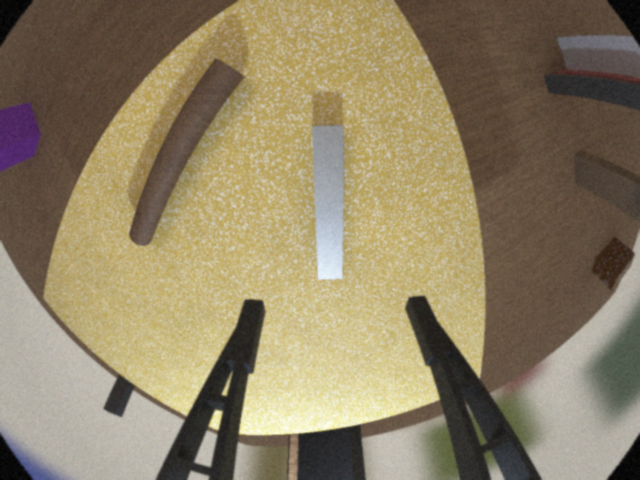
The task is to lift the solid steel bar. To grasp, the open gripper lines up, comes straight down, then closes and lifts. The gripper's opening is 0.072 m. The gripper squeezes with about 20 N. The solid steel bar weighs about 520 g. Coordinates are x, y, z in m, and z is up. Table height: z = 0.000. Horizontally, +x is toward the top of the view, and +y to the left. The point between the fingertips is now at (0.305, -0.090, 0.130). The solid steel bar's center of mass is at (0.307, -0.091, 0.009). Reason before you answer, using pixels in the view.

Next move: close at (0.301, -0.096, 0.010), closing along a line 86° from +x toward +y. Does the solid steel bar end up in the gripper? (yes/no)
Open fingertips: (295, 212) and (370, 217)
Their height above the table: 0.010 m
Way in: clear.
The fingers overlap it by 0.008 m from their tips.
Width at the pads: 0.025 m
Once gripped, the pads press on it about 5° from head-on.
Weight: about 520 g
Center of mass: (328, 208), 0.005 m horizontally from the middle of where it's gripped
The pads can hold that.
Answer: yes
